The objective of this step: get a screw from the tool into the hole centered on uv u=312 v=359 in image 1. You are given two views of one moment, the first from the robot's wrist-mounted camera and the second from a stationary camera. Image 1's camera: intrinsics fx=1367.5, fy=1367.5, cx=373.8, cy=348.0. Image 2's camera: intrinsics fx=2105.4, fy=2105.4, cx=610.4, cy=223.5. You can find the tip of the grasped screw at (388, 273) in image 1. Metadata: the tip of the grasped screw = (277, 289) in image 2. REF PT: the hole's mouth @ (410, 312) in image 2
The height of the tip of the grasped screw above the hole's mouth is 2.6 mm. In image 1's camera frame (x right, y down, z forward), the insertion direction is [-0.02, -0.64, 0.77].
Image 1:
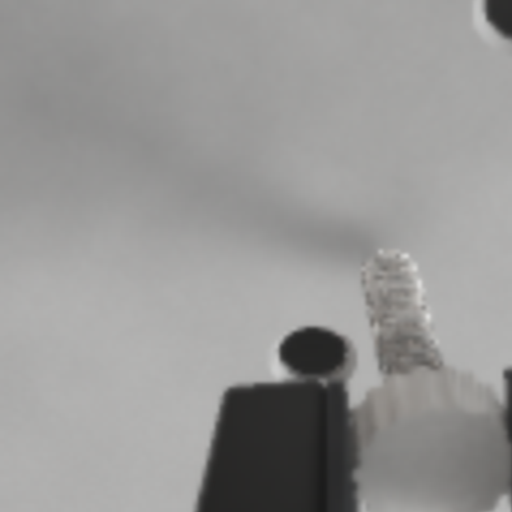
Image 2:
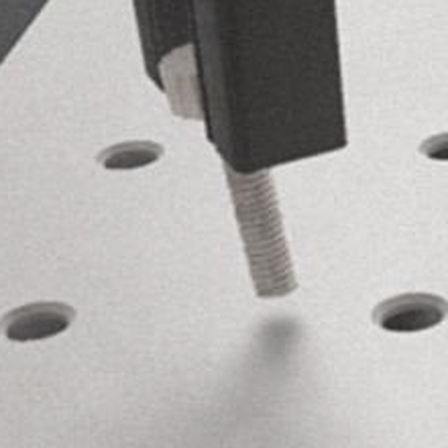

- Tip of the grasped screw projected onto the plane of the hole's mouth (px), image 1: (387, 255)

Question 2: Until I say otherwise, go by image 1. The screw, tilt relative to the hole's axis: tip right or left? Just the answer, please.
Left

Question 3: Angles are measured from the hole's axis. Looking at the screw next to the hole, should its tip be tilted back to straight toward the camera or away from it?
Its tip should be tilted back toward the camera.

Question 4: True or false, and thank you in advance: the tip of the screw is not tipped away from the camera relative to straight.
False
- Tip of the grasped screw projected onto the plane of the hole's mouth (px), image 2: (280, 310)
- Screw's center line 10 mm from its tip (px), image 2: (255, 201)
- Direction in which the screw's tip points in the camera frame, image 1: [-0.12, -0.59, 0.80]

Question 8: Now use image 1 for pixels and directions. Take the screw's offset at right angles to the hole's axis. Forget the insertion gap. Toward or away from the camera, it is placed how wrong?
Too much toward the camera

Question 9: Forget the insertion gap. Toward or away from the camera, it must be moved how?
Away from the camera
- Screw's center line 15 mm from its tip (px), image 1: (413, 377)

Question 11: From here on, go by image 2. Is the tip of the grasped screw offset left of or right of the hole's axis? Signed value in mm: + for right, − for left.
-13

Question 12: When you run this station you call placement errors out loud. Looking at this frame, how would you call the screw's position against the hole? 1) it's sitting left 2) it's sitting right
1
